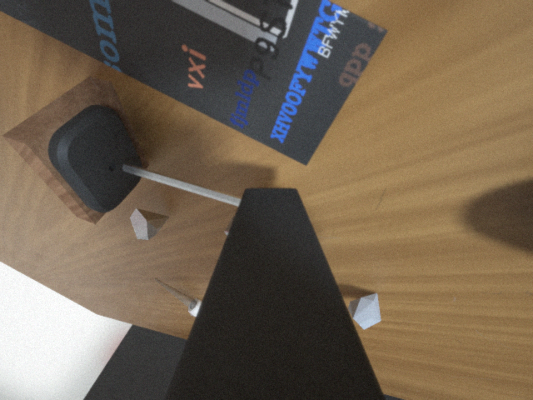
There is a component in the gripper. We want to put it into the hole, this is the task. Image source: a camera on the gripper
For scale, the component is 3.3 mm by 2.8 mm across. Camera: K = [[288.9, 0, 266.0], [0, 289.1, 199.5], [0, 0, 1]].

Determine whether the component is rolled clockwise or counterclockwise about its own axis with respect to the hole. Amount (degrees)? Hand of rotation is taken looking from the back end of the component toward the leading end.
Hard to tell from this view: probably between 32° clockwise and 5° counterclockwise. I'd look again from closer, or from another side.

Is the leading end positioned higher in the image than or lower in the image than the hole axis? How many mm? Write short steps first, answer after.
Leading end at [125, 167], hole at [112, 166]
Gap along the axis ≈ 5.9 mm
Pushed straight in, it lands at [112, 163]
Its miss has a component of 3.8 px up in the image
Scale that way ≈ 2.58 px/mm
Offset = 3.8 / 2.58 = 1.5 mm
Final answer: Higher, 1.5 mm

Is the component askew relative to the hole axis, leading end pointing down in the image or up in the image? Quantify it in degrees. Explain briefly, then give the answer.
Leading end at [125, 167]
30 mm back along its center line: [192, 187]
If it were straight, that would be at [193, 189]
The difference has a component of 2.0 px up in the image
At about 2.8 px/mm, that's 2.0 / 2.8 = 0.7 mm
Its back end leans asin(0.7 / 30) = 1° that way, so its leading end points down in the image
Final answer: Down, 1°

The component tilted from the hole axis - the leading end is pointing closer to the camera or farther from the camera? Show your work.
If it were straight, the component would be seen about 50° from end-on
It's seen about 48° from end-on
Its back end leans 50 - 48 = 2° closer to the camera, so its leading end points farther from the camera
Final answer: Farther
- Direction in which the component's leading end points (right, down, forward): [-0.93, -0.27, 0.27]
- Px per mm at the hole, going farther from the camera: 1.9
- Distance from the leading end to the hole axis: 1.6 mm
